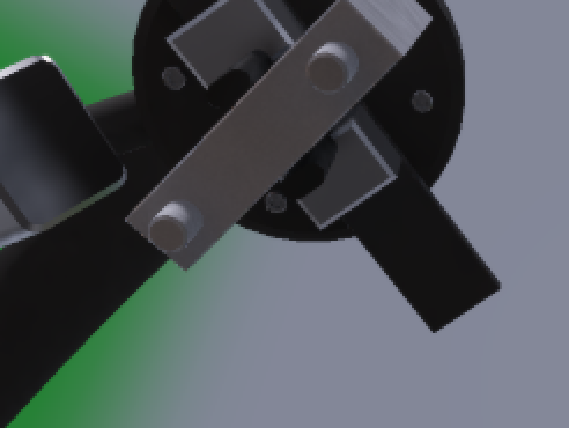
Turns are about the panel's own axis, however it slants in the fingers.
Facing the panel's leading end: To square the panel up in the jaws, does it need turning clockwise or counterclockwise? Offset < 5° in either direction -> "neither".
clockwise
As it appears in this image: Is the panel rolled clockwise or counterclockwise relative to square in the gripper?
counterclockwise
